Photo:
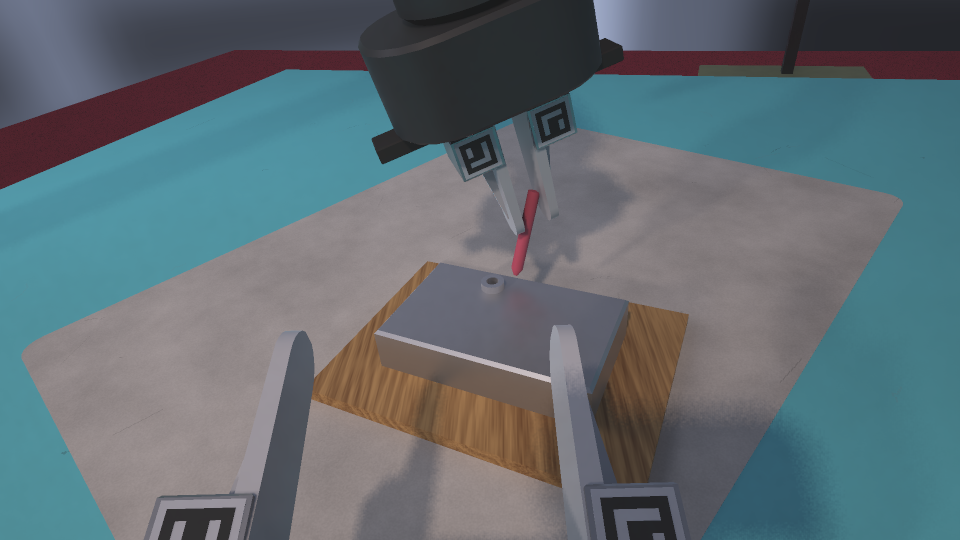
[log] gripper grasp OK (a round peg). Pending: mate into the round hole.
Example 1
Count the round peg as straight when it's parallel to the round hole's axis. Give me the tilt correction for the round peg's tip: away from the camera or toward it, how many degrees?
Away from the camera, 13.9°
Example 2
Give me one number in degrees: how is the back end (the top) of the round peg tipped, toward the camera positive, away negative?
-13.9°
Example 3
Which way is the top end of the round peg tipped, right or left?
It's tipped right.
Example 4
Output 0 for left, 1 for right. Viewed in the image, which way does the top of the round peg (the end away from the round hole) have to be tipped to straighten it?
0
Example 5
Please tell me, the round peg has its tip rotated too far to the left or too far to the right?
Too far to the left.
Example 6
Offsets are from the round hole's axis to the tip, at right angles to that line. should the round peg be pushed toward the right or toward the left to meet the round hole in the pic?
toward the left
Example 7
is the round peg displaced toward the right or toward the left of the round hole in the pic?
toward the right
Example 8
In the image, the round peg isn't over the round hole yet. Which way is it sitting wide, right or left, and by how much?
Right, 10.6 mm
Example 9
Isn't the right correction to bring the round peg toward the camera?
Yes
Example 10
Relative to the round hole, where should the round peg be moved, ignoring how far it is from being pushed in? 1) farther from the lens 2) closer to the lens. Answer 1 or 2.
2
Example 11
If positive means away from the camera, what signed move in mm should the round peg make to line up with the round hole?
-2.4 mm
